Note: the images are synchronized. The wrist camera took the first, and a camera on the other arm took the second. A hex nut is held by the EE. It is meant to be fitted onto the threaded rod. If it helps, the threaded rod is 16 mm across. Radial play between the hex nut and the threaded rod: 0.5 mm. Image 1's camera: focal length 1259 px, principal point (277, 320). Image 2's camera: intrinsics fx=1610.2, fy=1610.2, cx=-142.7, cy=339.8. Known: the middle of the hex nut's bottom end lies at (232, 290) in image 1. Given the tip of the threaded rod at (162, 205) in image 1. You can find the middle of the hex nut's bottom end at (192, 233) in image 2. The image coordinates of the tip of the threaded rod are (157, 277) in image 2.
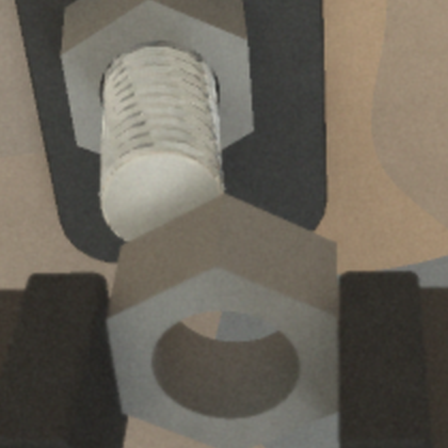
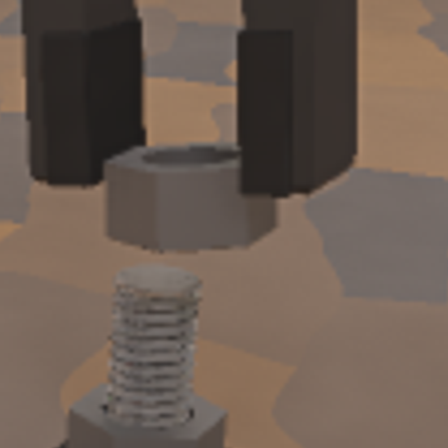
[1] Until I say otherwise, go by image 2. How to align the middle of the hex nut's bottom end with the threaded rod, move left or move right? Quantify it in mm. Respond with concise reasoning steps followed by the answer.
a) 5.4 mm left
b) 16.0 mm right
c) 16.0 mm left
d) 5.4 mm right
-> Leading end at (192, 233), threaded rod at (157, 277)
Gap along the axis ≈ 11.1 mm
Pushed straight on, it lands at (187, 293)
Its miss has a component of 30.5 px right
Scale that way ≈ 5.7 px/mm
Offset = 30.5 / 5.7 = 5.4 mm
Final answer: a
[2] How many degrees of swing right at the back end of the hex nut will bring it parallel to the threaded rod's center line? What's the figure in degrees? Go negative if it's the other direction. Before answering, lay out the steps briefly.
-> Leading end at (192, 233)
10 mm back along its center line: (191, 177)
If it were straight, that would be at (197, 177)
The difference has a component of 5.9 px left
At about 5.94 px/mm, that's 5.9 / 5.94 = 1.0 mm
Its back end leans asin(1.0 / 10) = 6° that way, so its leading end points right
Final answer: +6
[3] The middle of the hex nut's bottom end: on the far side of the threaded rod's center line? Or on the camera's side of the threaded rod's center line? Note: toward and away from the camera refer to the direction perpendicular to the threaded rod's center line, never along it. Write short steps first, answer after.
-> Image 2: leading end at (192, 233), threaded rod at (157, 277)
Image 1: leading end at (232, 290), threaded rod at (162, 205)
Let g be the gap along the axis, d the offset away from image 2's camera, and s the offset to the right in image 2
s ≈ 5.4 mm
In image 2 it looks 8.0 mm out along the axis: 0.95 g + 0.31 d = 8.0
In image 1 it looks 10.5 mm out along the axis: 0.6 g - 0.72 d - 0.35 s = 10.5
Solving: g = 11.0 mm, d = -8.0 mm
Final answer: camera's side
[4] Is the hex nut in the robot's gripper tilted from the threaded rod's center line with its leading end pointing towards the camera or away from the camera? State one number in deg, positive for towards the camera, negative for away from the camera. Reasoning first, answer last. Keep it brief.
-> If it were straight, the hex nut would be seen about 73° from end-on
It's seen about 77° from end-on
Its back end leans 77 - 73 = 4° away from the camera, so its leading end points towards the camera
Final answer: +4
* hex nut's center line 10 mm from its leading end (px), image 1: (227, 345)
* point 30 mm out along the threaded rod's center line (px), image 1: (166, 372)
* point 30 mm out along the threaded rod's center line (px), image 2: (170, 114)
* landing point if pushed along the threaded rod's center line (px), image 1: (228, 234)
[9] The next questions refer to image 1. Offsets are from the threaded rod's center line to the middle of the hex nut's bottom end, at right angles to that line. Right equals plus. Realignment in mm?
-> -8.1 mm
